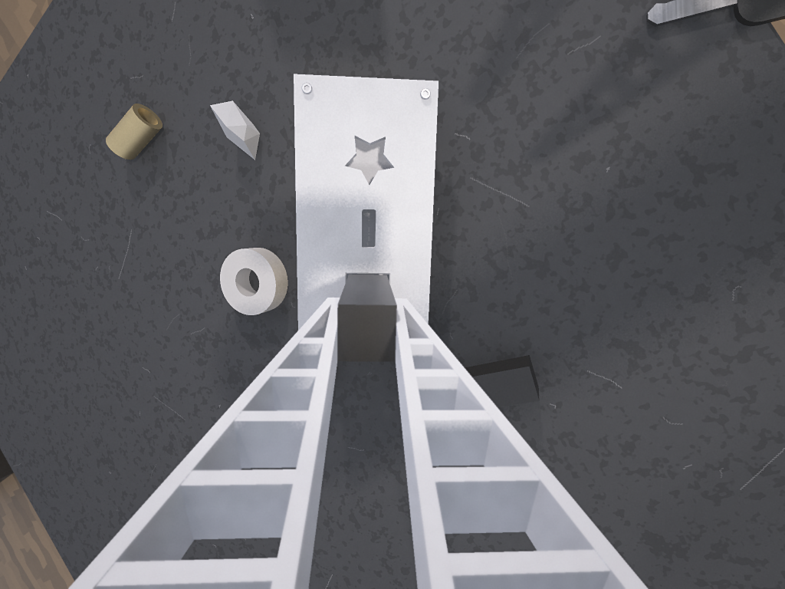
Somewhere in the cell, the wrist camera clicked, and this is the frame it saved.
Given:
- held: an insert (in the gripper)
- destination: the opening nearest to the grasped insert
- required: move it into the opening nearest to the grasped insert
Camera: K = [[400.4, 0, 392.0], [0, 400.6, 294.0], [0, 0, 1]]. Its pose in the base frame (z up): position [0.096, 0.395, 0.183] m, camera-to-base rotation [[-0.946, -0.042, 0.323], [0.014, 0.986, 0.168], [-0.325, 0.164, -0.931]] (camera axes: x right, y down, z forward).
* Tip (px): (367, 293)
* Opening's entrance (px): (367, 295)
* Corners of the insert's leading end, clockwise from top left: (348, 274), (386, 274), (386, 311), (348, 311)
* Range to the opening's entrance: 18.5 cm
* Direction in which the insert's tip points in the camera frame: [-0.06, -0.18, 0.98]
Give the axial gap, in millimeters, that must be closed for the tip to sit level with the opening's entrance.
Unclear when looking along the axis: about 0 to 17 mm. A side view would help.
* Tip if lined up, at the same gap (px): (367, 295)
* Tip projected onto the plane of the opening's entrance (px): (367, 292)
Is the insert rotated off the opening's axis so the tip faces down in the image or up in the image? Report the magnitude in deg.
0°
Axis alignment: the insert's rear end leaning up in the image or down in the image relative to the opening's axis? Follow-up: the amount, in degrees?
0°
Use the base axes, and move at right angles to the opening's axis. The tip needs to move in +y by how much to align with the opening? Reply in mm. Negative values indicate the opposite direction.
1.1
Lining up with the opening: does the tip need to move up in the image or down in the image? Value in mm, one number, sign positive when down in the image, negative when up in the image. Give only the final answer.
1.1
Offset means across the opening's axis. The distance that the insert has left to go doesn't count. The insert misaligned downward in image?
No
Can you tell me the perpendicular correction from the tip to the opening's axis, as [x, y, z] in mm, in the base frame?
[0.0, 1.1, 0.0]
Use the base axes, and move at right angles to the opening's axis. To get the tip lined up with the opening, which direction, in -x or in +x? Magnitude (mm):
0.0 mm
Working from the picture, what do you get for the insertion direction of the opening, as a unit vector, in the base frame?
[0.38, -0.02, -0.92]
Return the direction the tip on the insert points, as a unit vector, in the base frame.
[0.38, -0.01, -0.93]
